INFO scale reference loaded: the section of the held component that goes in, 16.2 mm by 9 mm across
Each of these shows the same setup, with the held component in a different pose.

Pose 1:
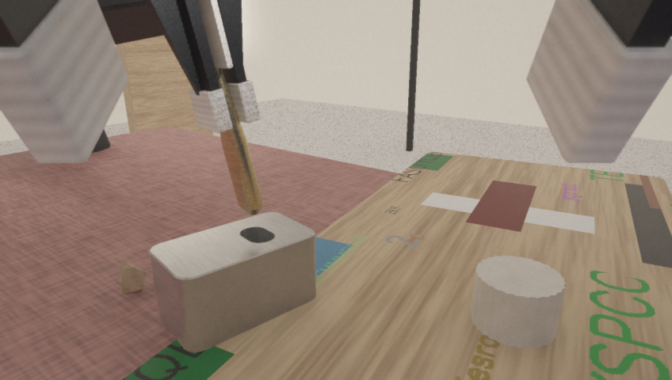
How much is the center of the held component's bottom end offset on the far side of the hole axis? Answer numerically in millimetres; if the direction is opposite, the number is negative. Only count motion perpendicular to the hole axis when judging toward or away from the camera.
2.3
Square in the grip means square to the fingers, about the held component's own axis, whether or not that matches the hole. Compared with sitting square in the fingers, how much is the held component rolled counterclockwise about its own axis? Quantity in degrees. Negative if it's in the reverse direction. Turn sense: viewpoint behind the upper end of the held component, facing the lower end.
0
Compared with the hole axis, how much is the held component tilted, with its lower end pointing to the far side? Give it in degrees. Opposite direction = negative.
3
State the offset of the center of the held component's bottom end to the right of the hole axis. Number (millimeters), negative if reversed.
-1.5
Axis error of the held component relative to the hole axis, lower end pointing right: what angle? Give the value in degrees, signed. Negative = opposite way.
10
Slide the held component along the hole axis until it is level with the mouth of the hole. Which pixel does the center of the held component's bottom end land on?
[254, 233]
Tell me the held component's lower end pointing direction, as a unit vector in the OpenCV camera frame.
[0.16, 0.90, 0.40]

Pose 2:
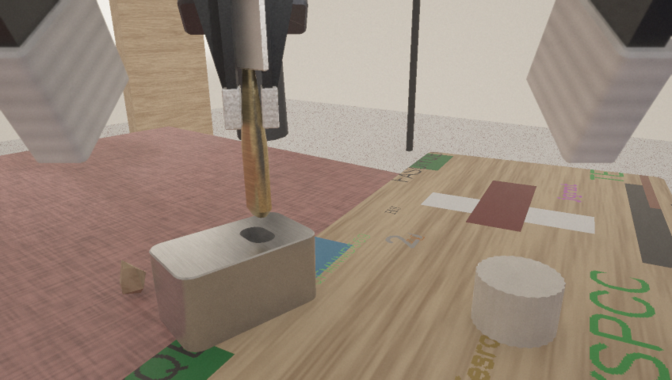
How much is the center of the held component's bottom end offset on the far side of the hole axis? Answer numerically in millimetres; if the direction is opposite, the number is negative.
3.1
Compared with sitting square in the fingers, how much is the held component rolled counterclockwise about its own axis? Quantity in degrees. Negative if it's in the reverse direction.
32
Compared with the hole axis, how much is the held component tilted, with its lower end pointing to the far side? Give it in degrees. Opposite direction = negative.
0
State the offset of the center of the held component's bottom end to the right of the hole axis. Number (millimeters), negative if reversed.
1.9
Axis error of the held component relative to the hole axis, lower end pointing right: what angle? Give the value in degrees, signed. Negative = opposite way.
1
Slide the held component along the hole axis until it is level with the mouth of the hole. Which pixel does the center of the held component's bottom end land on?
[260, 231]
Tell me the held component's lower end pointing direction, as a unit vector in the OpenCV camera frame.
[0.01, 0.94, 0.33]

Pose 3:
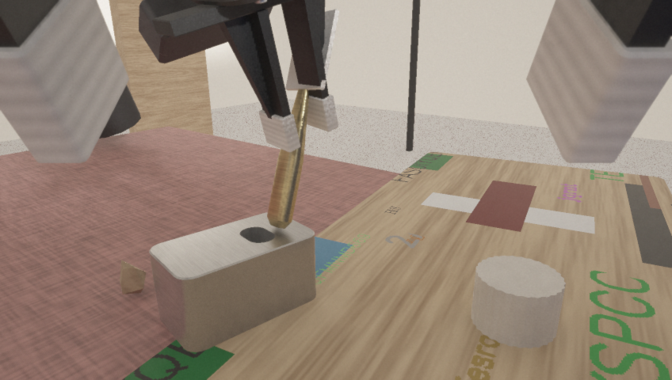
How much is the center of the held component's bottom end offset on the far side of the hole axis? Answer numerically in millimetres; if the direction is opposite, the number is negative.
3.6
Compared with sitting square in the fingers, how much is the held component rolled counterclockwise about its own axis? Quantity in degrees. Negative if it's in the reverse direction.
4
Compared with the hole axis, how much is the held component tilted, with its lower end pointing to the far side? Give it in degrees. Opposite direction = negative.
-15
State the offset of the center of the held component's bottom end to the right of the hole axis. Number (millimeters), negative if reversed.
10.7
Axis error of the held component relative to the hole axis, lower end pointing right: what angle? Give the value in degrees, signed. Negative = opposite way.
-14
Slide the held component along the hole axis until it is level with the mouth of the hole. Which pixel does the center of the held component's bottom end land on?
[278, 230]
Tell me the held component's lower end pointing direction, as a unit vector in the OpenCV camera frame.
[-0.19, 0.98, 0.03]

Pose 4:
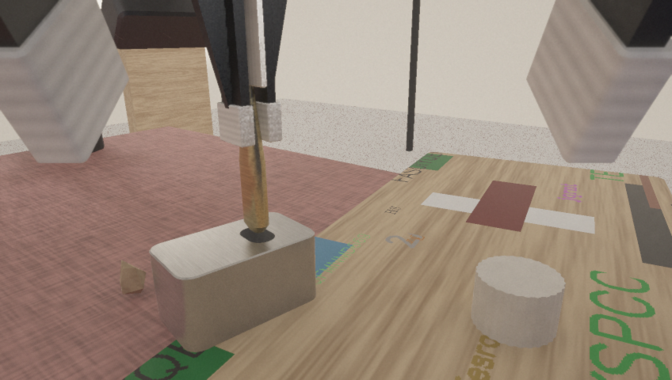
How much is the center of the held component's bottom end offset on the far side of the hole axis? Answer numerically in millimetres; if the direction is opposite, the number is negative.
0.0
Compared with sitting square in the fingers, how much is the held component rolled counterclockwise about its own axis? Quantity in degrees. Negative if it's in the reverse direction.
0
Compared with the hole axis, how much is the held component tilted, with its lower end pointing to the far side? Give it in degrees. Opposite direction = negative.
0
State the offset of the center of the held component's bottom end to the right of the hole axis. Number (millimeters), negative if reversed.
0.0
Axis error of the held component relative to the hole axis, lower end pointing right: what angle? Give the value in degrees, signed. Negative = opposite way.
0
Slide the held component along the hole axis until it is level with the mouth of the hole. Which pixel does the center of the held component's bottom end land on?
[257, 234]
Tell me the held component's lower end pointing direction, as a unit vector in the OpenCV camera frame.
[0.01, 0.94, 0.33]
